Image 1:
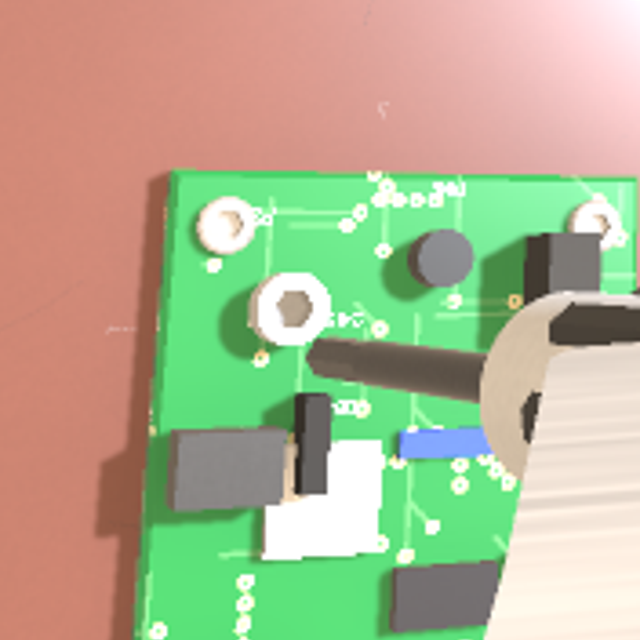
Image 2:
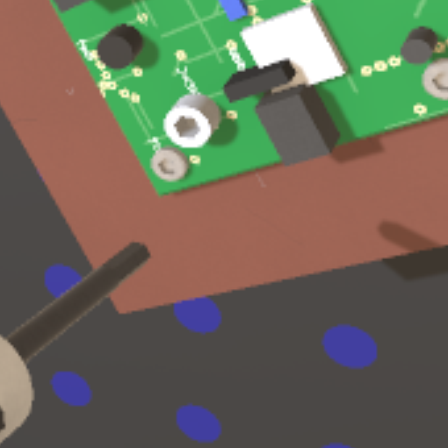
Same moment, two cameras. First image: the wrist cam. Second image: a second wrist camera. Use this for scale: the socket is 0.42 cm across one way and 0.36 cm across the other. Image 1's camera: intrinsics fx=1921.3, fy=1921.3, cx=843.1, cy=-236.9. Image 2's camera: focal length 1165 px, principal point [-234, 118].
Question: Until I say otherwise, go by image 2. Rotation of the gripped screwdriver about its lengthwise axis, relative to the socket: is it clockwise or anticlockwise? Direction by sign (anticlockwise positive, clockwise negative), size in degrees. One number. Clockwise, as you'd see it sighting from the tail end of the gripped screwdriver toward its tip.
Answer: 3
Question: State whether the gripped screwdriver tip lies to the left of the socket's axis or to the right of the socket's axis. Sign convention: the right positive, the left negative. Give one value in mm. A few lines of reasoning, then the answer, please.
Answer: Tip at [139, 252], socket at [187, 127]
Gap along the axis ≈ 33.9 mm
Pushed straight in, it lands at [217, 142]
Its miss has a component of 33.7 px to the right
Scale that way ≈ 6.78 px/mm
Offset = 33.7 / 6.78 = 5.0 mm
Answer: 5.0
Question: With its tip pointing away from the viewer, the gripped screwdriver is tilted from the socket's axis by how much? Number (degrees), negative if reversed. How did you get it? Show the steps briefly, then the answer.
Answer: Tip at [139, 252]
30 mm back along its center line: [29, 339]
If it were straight, that would be at [46, 382]
The difference has a component of 21.7 px toward the viewer
At about 6.18 px/mm, that's 21.7 / 6.18 = 3.5 mm
Its tail end leans asin(3.5 / 30) = 7° that way, so its tip points away from the viewer
Answer: 7
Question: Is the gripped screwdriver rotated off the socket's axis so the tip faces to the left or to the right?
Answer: right
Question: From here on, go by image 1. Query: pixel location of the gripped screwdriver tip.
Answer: [323, 356]
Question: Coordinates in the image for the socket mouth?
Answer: [293, 308]
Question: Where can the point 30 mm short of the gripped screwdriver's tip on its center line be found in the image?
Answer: [489, 379]
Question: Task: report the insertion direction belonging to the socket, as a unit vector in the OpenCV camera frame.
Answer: [-0.44, 0.23, 0.87]
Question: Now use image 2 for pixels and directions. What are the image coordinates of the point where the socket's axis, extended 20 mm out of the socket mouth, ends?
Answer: [141, 186]
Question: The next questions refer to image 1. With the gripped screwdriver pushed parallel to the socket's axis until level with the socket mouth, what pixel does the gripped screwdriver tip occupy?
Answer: [251, 343]
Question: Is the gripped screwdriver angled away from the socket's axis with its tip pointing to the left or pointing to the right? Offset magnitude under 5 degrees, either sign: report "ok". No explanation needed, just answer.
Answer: left
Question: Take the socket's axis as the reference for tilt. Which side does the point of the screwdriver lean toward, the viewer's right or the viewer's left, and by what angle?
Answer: The viewer's left, 11°
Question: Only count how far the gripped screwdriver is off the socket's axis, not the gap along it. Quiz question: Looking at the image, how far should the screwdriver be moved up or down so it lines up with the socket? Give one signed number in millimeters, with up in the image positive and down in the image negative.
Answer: +3.2 mm
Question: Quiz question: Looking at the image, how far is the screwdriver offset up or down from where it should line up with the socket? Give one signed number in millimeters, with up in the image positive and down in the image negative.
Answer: -3.2 mm
